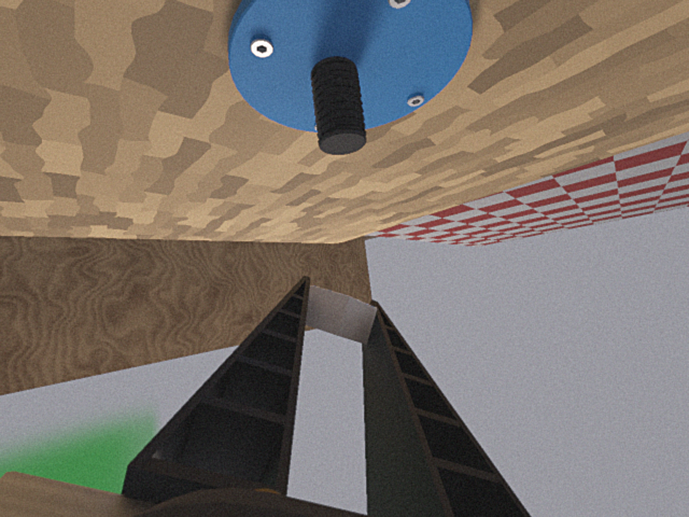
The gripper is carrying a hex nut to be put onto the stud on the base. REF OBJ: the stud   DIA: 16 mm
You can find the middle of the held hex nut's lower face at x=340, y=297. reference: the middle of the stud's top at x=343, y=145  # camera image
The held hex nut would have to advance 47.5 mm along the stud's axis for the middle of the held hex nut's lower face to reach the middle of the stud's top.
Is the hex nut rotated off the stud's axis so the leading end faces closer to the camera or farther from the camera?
Farther
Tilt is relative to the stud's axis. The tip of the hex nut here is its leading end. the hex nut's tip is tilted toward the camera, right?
no
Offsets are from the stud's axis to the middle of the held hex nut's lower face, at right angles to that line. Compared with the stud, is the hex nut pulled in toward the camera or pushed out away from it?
Pushed out
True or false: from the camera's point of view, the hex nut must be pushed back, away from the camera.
False
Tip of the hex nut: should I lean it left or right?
Left.
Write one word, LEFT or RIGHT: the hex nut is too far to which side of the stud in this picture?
LEFT
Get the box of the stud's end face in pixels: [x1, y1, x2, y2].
[320, 133, 365, 155]
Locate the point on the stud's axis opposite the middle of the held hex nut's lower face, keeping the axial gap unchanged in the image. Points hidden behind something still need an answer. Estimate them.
x=361, y=294
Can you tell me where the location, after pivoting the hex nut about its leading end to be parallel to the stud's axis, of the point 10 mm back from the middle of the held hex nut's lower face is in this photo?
x=343, y=323
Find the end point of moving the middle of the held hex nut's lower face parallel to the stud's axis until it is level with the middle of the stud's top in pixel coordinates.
x=326, y=177
